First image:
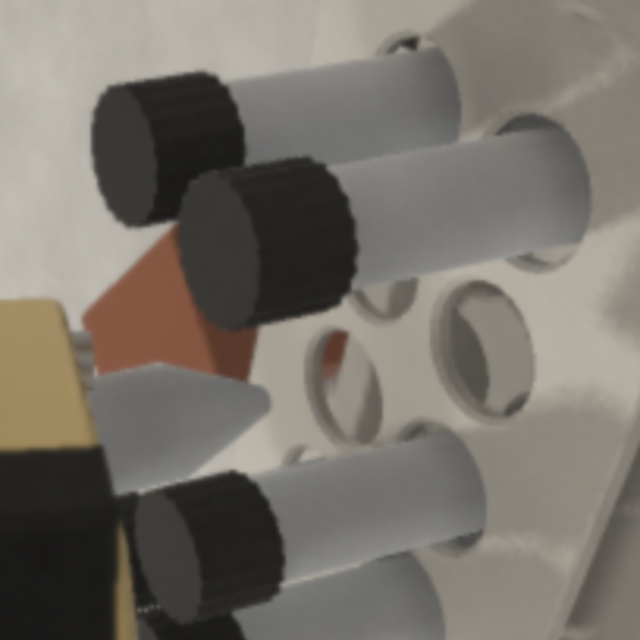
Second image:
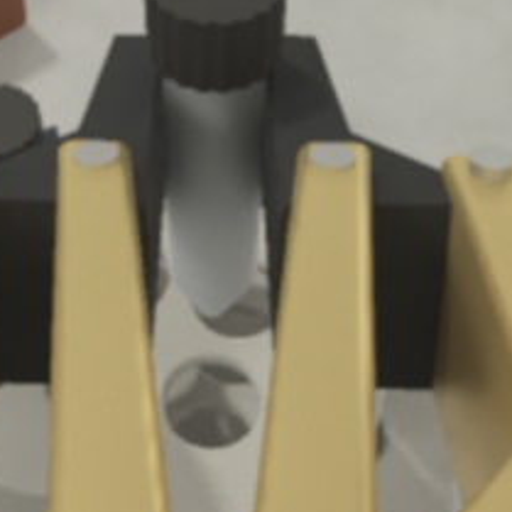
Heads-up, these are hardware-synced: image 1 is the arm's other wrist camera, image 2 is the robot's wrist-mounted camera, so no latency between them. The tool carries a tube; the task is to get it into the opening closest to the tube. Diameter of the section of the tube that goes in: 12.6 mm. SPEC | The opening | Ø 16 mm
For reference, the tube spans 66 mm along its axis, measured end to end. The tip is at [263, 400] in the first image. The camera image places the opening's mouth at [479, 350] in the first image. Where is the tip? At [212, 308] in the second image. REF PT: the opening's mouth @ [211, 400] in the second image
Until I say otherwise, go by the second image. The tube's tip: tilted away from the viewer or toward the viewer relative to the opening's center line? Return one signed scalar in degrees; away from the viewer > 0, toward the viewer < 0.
0
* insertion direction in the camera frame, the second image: [0.02, 0.71, 0.71]
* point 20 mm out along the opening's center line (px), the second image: [212, 336]
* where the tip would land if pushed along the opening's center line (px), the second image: [211, 400]
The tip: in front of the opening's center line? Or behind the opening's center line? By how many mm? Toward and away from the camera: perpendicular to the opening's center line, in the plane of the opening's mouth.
0 mm
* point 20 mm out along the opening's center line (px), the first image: [326, 385]
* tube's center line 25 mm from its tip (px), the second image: [213, 205]
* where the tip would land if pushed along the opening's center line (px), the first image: [479, 350]
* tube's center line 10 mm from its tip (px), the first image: [180, 418]
